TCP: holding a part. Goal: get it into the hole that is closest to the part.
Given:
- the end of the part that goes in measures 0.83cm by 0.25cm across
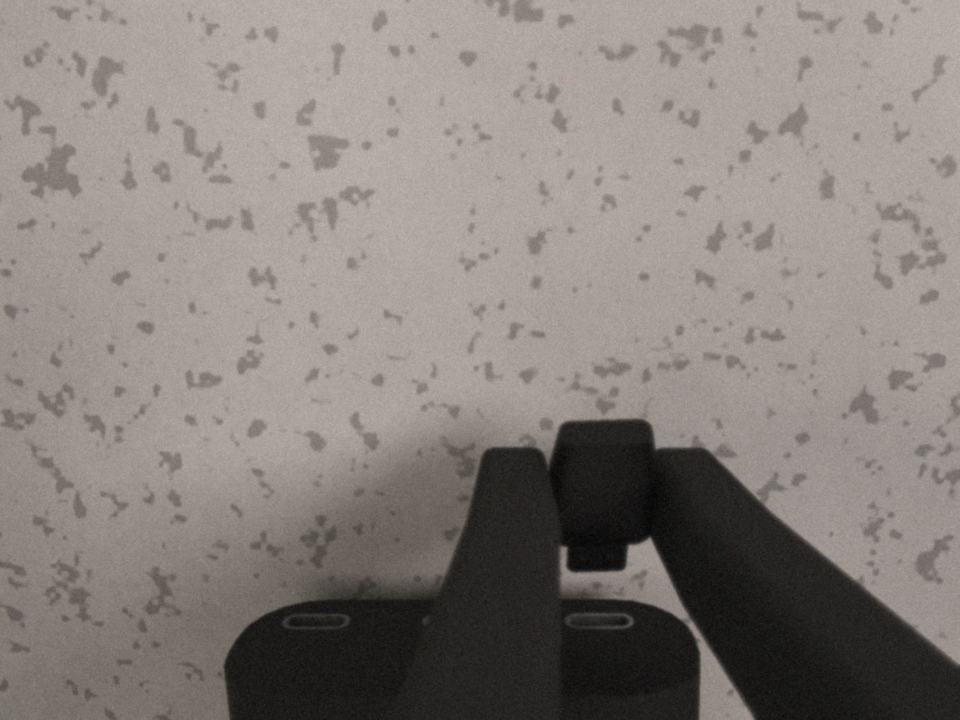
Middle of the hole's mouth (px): [598, 621]
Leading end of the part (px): [596, 566]
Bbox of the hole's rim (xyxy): [568, 615, 629, 626]
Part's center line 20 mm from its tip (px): [604, 459]
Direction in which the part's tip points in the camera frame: [0.02, 0.80, 0.61]

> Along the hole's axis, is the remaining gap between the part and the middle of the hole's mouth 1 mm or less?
No
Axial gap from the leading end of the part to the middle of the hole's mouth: 1.16 cm
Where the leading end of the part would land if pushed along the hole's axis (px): [596, 641]
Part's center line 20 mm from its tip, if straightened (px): [595, 427]

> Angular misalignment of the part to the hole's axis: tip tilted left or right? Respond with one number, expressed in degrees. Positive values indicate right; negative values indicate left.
-2.9

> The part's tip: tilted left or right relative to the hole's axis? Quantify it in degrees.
Left, 2.9°

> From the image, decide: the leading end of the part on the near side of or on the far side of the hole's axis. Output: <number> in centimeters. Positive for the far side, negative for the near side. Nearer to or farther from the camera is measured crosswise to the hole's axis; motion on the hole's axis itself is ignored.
-0.57

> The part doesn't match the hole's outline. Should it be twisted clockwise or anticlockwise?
clockwise

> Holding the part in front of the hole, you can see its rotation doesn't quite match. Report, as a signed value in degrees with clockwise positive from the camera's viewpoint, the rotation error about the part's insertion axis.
-3.5 degrees

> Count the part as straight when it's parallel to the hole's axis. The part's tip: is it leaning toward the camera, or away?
away

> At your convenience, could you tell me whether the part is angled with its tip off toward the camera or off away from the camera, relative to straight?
Away

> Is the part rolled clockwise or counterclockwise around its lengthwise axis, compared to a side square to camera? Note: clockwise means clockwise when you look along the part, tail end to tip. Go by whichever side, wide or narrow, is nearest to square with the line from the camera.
Counterclockwise
